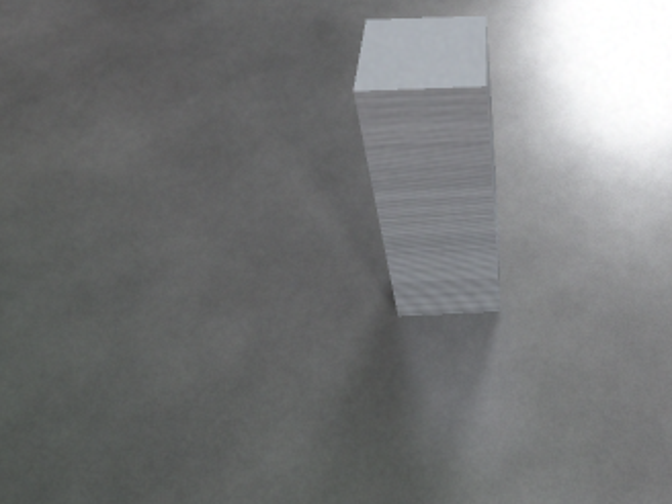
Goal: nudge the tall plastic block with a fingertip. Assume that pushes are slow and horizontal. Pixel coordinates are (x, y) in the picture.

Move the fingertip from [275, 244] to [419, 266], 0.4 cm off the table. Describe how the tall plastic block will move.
It slides along with almost no turn.
